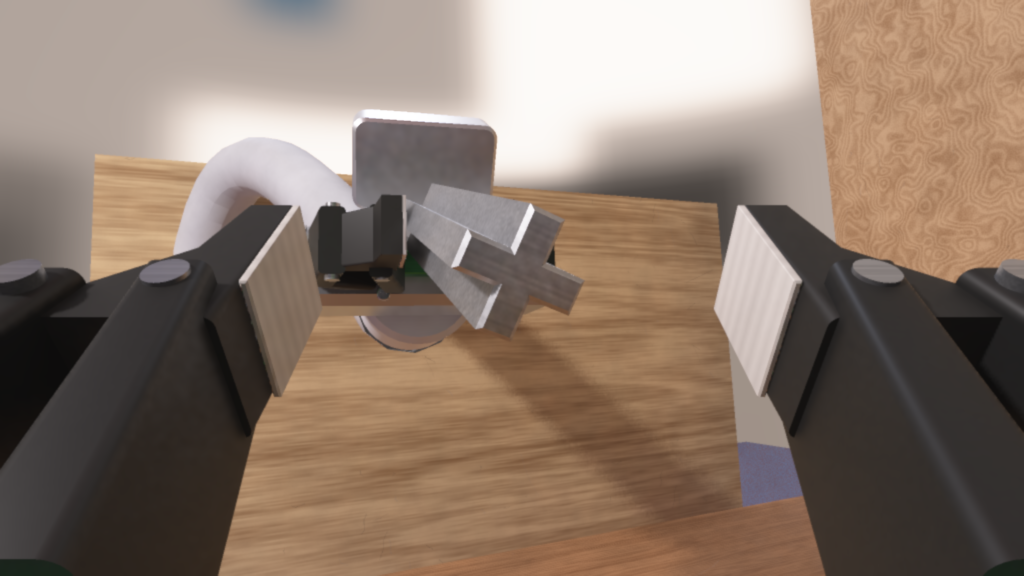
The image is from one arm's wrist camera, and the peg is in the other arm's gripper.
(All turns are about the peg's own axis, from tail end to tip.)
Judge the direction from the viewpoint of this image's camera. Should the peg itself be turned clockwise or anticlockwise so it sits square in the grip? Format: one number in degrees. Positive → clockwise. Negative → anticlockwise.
-22

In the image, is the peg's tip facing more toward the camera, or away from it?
toward

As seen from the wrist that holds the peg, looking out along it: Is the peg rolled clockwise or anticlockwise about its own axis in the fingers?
anticlockwise
